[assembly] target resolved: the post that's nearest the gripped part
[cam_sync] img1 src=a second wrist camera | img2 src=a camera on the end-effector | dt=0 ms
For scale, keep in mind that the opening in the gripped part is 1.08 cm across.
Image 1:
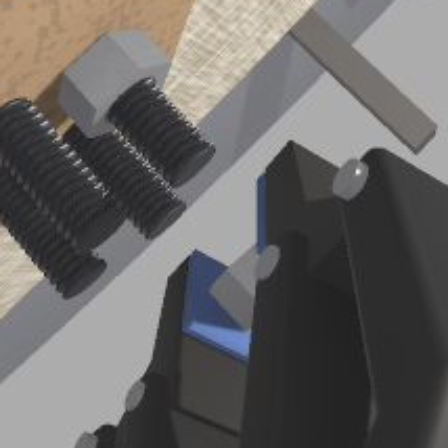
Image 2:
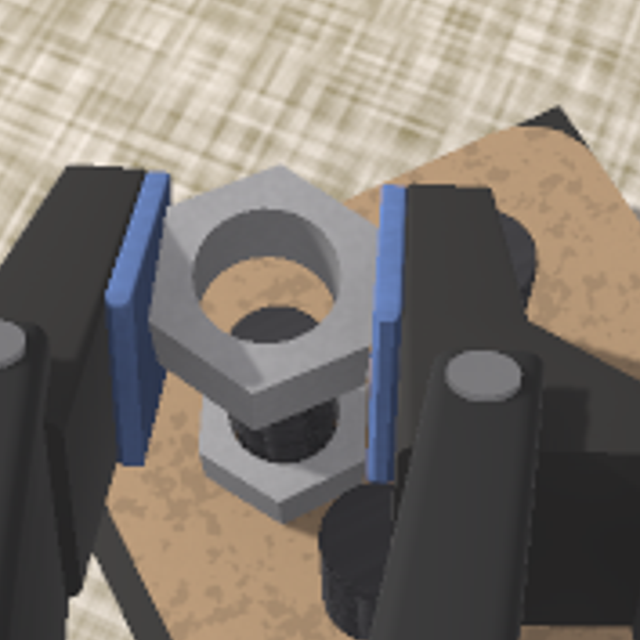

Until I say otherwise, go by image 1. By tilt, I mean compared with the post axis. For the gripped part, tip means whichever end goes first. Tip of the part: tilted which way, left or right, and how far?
2° to the right

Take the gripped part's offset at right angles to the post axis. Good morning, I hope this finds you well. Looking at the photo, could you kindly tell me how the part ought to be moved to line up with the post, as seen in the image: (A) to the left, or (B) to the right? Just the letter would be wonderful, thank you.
B

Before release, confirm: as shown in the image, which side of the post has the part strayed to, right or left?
Left

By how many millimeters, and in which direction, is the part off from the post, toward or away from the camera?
2.9 mm toward the camera

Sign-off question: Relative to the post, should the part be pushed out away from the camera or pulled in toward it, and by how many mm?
Out away from the camera, 2.9 mm
